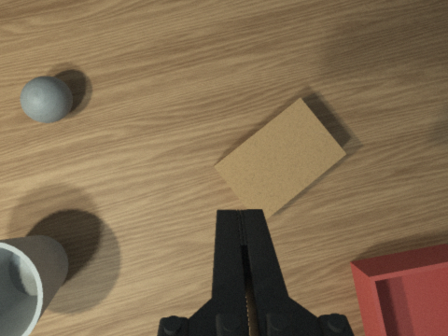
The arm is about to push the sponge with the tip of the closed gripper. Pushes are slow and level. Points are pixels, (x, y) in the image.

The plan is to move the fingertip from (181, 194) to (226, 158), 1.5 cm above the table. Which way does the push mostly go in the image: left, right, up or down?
right

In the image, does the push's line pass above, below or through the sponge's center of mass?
Above it

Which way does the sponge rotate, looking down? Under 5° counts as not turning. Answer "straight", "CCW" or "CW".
CW
